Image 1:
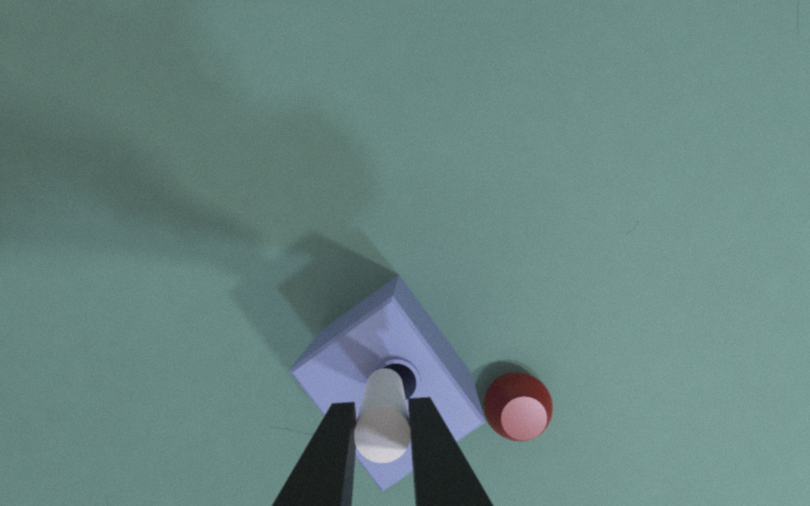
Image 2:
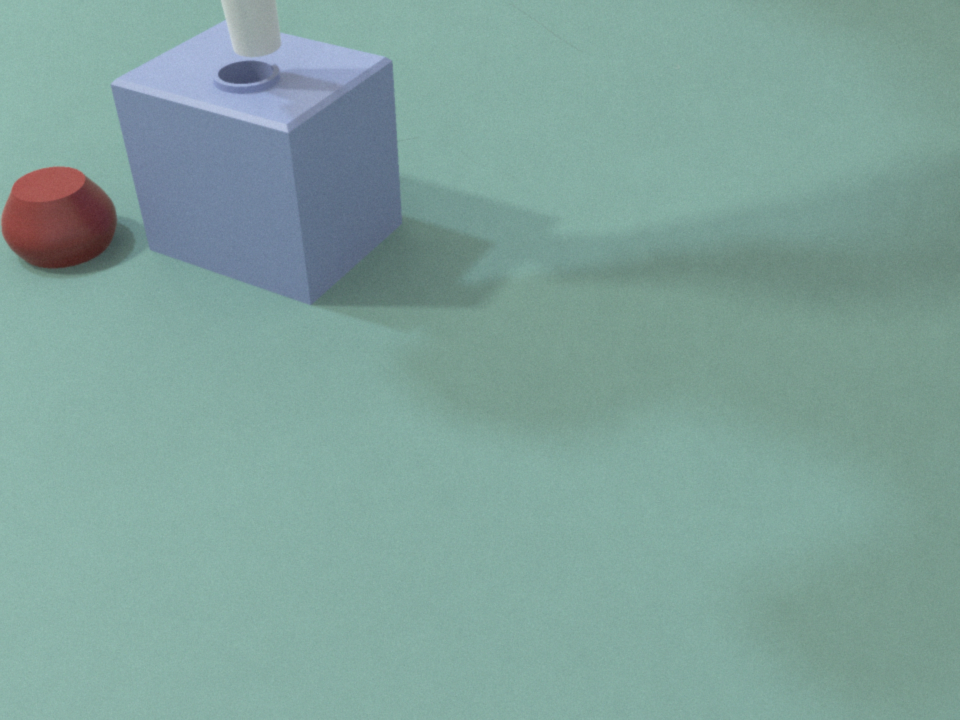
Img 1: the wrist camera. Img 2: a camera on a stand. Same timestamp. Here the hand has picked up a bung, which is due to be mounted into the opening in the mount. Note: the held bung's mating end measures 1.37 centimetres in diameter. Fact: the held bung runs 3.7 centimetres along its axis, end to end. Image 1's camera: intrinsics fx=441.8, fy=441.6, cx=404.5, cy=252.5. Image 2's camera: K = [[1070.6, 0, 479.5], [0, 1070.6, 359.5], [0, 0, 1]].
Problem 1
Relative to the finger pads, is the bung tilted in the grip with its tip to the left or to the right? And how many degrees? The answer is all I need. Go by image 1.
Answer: 0 degrees

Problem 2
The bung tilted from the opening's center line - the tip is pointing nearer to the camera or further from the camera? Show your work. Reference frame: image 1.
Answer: If it were straight, the bung would be seen about 23° from end-on
It's seen about 19° from end-on
Its tail end leans 23 - 19 = 4° nearer to the camera, so its tip points further from the camera
Answer: further

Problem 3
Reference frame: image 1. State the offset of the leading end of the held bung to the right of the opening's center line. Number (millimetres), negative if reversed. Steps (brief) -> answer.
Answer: Tip at (384, 386), opening at (396, 382)
Gap along the axis ≈ 7.2 mm
Pushed straight in, it lands at (386, 378)
Its miss has a component of 10.7 px to the left
Scale that way ≈ 2.8 px/mm
Offset = 10.7 / 2.8 = 3.8 mm
Answer: -3.8

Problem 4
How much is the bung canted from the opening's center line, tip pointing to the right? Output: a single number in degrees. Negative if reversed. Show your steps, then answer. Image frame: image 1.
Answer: Tip at (384, 386)
30 mm back along its center line: (382, 423)
If it were straight, that would be at (376, 429)
The difference has a component of 5.6 px to the right
At about 3.66 px/mm, that's 5.6 / 3.66 = 1.5 mm
Its tail end leans asin(1.5 / 30) = 3° that way, so its tip points to the left
Answer: -3

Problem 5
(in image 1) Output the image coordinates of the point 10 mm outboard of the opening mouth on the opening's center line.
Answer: (394, 394)

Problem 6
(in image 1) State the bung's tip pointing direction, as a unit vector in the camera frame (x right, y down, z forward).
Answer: [-0.03, -0.04, 1.00]

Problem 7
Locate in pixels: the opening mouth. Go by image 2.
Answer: (245, 72)

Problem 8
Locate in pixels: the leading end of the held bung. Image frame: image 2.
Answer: (257, 45)

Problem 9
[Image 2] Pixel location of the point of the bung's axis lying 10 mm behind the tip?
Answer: (250, 8)

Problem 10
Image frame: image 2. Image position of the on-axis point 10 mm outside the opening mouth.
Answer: (240, 35)

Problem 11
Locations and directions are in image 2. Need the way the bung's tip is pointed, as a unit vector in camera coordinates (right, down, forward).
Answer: [0.03, 0.72, 0.69]

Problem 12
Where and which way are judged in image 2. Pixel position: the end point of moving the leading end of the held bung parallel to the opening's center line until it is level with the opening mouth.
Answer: (261, 71)
